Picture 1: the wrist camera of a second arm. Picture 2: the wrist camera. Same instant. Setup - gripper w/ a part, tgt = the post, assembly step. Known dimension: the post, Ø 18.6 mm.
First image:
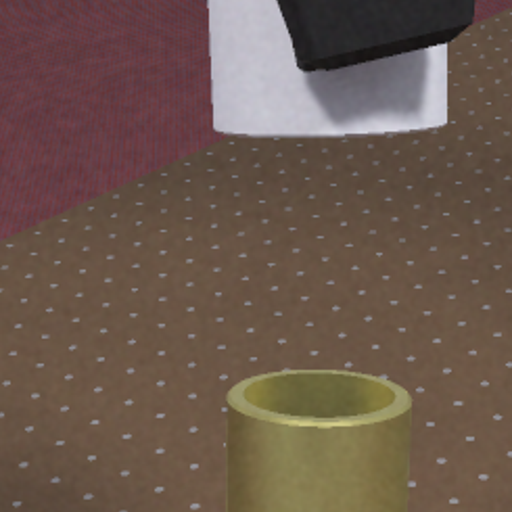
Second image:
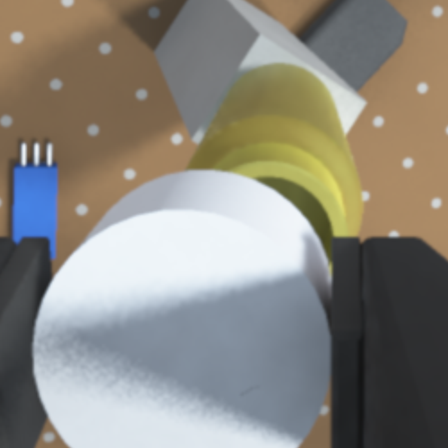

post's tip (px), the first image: (319, 394)
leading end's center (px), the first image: (330, 127)
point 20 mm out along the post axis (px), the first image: (323, 194)
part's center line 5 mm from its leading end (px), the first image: (329, 75)
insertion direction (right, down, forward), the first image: [-0.01, 0.95, 0.30]
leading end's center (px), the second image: (205, 294)
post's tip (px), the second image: (266, 242)
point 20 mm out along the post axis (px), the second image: (261, 294)
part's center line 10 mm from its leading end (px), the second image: (190, 335)
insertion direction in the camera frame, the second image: [-0.04, -0.07, 1.00]
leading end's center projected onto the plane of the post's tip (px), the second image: (223, 227)
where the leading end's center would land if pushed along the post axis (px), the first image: (324, 379)
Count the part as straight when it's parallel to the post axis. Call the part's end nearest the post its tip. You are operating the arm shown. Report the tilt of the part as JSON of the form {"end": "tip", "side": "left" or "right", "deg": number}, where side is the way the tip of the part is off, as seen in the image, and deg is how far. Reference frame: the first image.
{"end": "tip", "side": "right", "deg": 3}
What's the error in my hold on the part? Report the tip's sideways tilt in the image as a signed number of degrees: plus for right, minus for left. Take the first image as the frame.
3°
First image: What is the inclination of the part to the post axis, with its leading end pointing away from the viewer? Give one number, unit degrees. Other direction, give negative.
-2
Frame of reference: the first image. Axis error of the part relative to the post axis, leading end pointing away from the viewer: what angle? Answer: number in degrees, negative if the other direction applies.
-2
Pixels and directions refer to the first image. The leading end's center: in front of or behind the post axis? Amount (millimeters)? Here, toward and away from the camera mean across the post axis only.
5.2 mm behind
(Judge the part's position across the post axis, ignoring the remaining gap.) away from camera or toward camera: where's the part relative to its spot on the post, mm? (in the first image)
away from camera, 5.2 mm
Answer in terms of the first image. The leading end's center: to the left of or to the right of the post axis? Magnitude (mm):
0.5 mm right
